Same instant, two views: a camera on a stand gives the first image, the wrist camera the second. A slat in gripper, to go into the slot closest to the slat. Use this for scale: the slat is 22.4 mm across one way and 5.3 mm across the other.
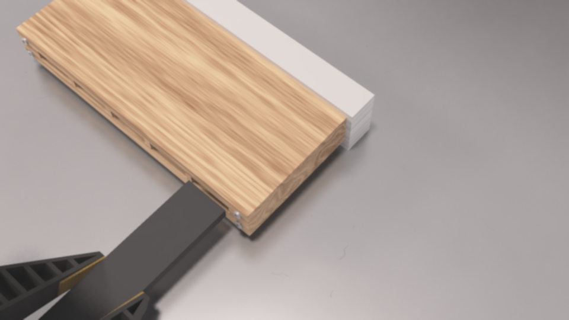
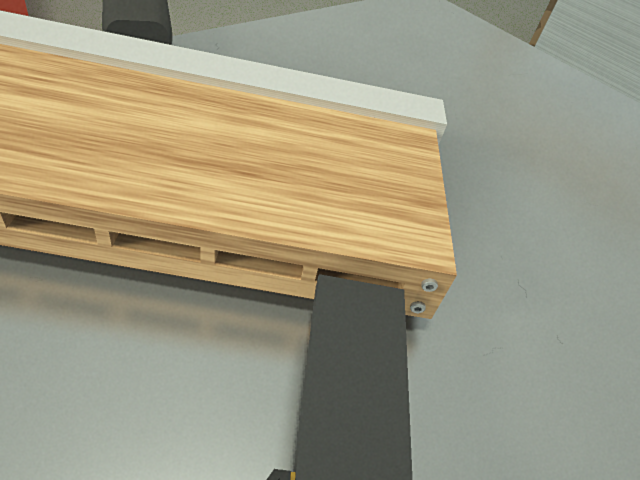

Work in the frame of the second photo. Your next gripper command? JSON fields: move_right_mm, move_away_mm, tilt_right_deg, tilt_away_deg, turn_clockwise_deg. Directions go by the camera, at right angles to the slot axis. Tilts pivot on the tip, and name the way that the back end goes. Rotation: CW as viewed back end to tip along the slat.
{"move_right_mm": -0.1, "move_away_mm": 0.0, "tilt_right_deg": 0, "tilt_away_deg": 0, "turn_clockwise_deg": 0}
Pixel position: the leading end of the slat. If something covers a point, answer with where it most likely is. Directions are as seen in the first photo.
[207, 197]
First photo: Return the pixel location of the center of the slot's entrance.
[210, 195]
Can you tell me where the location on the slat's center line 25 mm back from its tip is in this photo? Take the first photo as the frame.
[166, 236]
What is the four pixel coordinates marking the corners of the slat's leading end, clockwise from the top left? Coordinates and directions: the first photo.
[188, 179], [225, 210], [226, 215], [190, 185]
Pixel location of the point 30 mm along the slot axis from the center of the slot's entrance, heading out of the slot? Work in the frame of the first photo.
[160, 242]
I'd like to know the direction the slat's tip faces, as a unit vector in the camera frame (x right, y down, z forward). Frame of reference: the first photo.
[0.66, -0.65, 0.37]
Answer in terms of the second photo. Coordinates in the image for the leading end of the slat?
[359, 287]
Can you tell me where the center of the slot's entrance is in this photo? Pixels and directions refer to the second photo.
[359, 282]
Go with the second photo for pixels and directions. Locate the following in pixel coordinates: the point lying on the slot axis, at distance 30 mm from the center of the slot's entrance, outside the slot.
[355, 388]
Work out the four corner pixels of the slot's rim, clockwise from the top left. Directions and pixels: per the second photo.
[318, 268], [405, 283], [398, 297], [314, 282]
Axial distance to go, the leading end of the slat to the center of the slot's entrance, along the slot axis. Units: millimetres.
1.6 mm
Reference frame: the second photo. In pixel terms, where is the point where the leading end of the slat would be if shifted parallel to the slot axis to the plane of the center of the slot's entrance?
[359, 282]
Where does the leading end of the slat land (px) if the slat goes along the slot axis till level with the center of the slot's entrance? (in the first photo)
[210, 195]
